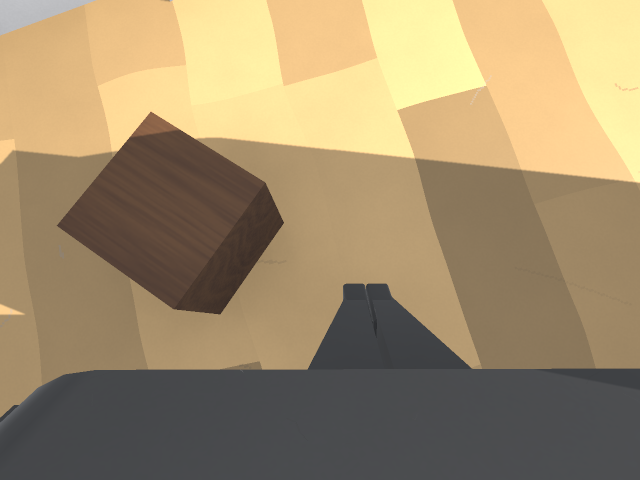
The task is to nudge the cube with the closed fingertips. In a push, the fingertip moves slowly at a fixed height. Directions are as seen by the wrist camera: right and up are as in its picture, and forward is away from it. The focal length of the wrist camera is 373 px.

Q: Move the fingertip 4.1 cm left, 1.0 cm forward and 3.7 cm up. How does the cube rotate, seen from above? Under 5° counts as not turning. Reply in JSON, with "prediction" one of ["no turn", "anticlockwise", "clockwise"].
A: {"prediction": "anticlockwise"}

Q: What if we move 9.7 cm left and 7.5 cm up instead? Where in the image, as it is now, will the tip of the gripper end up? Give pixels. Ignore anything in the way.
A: (43, 61)
